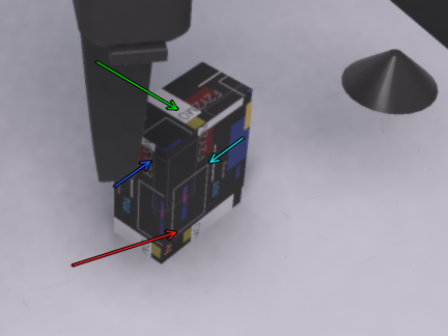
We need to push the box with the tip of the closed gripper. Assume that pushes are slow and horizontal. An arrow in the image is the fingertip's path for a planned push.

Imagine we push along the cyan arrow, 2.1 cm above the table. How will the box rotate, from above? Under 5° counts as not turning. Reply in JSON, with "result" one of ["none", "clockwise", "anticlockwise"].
{"result": "none"}
